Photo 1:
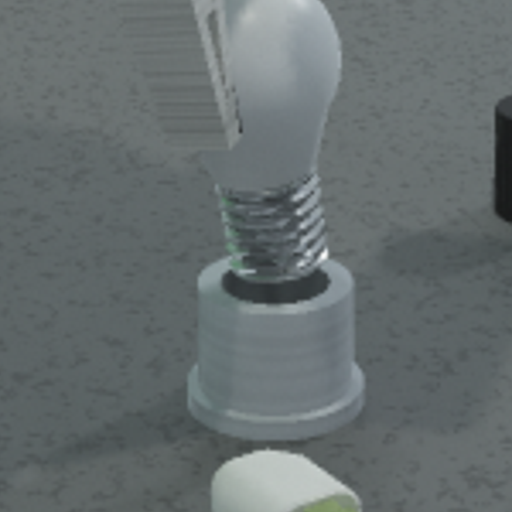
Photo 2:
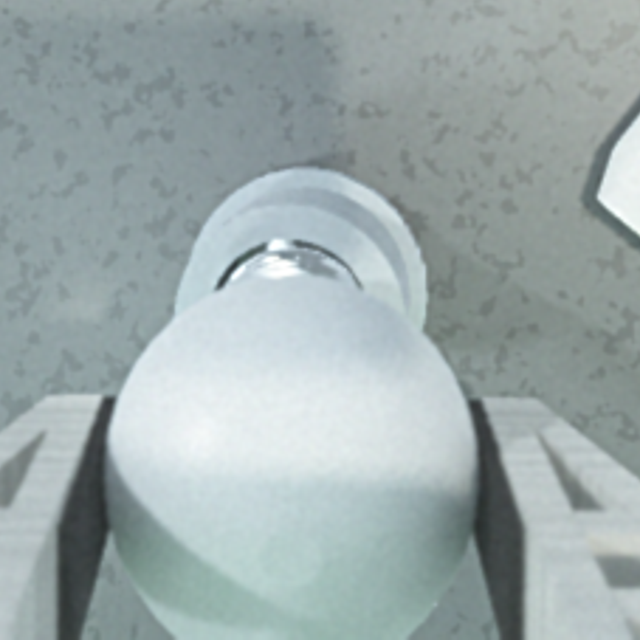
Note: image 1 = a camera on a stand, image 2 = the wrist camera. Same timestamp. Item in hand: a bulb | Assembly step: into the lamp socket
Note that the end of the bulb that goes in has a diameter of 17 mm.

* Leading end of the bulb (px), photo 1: [279, 260]
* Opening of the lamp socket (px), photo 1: [275, 281]
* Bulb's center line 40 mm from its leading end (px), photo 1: [242, 37]
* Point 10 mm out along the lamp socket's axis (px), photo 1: [275, 225]
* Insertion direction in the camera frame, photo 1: [0.00, 0.96, 0.28]
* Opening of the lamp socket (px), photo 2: [289, 323]
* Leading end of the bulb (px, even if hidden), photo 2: [292, 321]
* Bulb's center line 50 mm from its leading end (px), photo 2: [291, 551]
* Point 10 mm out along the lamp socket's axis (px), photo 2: [278, 343]
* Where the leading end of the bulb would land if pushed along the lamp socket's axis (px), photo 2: [296, 313]
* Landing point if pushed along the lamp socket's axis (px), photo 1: [280, 284]
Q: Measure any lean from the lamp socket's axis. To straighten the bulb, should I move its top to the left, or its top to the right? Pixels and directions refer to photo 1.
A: Top to the right
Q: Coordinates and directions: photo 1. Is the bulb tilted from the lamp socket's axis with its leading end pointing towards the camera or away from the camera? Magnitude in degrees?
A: Away, 3.6°
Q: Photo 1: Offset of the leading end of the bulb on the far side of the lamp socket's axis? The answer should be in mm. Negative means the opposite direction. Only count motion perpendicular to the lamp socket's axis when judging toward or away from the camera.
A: -1.1
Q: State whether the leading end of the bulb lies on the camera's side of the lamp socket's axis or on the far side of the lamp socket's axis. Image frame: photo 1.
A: Camera's side
